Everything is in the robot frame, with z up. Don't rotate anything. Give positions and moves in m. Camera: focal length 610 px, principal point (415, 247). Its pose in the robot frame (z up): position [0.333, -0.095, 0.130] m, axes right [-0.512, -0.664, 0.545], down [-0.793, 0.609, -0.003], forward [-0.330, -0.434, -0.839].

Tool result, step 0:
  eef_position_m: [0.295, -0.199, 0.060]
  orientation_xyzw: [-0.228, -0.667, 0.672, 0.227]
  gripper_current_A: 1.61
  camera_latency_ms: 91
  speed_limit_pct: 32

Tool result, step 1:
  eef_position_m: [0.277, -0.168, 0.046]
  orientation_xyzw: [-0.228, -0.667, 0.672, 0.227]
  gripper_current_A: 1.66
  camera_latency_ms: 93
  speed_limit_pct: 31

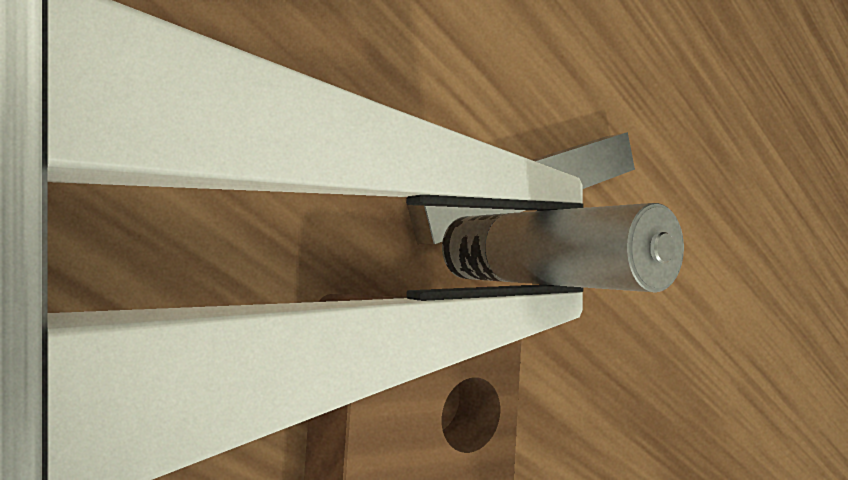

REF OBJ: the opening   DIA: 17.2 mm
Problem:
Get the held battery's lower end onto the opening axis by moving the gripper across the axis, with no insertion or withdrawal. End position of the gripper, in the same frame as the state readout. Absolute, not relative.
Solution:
[0.246, -0.146, 0.046]
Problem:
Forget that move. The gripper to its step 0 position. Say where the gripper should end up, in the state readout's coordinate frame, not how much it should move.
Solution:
[0.295, -0.199, 0.060]
